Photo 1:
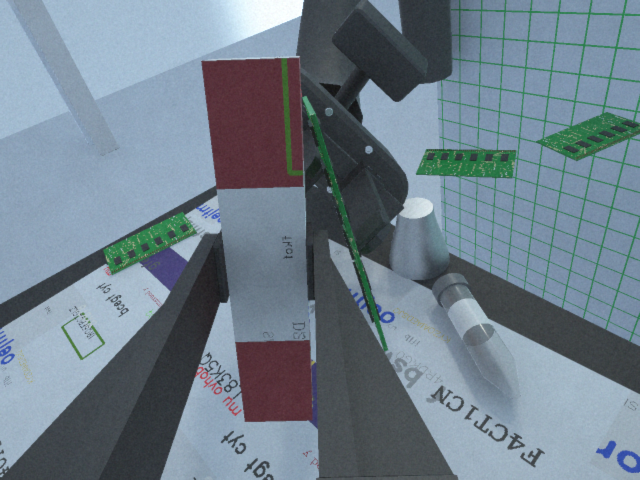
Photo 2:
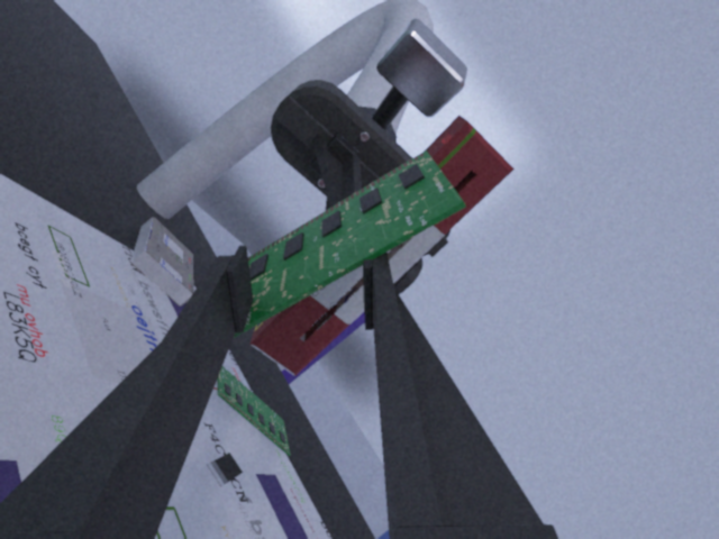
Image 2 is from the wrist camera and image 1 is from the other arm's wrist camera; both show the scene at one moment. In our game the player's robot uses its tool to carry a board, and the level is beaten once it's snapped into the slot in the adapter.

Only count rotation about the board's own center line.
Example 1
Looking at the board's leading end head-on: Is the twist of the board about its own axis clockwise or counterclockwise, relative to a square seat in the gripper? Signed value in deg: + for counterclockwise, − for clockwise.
-30
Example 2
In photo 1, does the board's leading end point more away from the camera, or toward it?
Toward
